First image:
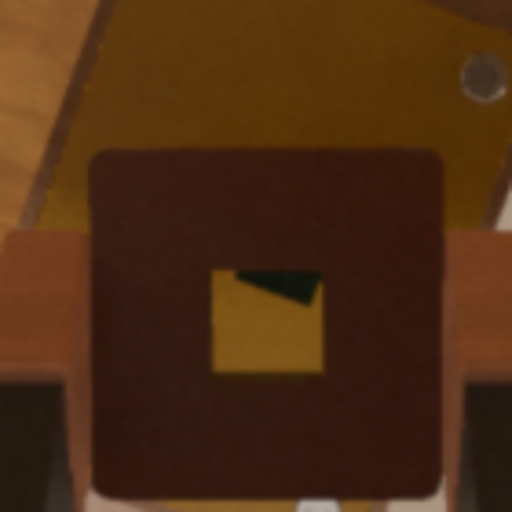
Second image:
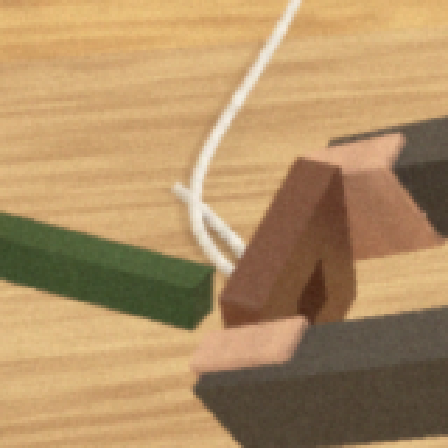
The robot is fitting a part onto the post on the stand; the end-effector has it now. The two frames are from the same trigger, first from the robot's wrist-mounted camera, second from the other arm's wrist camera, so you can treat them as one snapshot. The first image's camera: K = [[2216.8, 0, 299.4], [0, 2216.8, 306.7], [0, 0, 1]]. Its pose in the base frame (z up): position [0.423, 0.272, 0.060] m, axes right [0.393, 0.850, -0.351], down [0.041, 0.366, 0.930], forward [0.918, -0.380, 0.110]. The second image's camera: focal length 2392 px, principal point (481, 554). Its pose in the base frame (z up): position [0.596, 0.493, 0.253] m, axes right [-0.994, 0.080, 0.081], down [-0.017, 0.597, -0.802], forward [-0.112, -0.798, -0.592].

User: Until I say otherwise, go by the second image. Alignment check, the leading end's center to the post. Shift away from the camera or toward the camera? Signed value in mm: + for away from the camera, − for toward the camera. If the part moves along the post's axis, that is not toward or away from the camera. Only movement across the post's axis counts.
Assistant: +2

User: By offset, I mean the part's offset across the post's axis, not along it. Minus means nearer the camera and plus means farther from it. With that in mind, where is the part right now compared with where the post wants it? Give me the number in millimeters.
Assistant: -2 mm

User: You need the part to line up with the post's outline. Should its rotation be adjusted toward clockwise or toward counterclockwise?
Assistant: It should be adjusted toward clockwise.

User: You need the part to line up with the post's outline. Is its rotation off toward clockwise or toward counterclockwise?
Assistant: It's off toward counterclockwise.
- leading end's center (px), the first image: (267, 317)
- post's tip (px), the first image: (286, 255)
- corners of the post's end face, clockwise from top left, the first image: (262, 202), (339, 231), (310, 308), (233, 279)
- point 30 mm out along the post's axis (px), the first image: (283, 293)
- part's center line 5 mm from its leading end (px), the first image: (266, 324)
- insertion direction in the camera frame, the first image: [0.00, -0.12, 0.99]
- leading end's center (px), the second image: (270, 290)
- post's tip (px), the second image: (203, 299)
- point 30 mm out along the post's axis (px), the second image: (399, 351)
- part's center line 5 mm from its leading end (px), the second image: (302, 298)
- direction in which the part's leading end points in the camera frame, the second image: [-0.94, -0.27, 0.23]
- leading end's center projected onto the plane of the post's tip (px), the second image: (204, 272)
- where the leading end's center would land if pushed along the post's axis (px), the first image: (269, 302)

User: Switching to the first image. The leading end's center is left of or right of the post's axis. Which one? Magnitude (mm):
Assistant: left, 1 mm
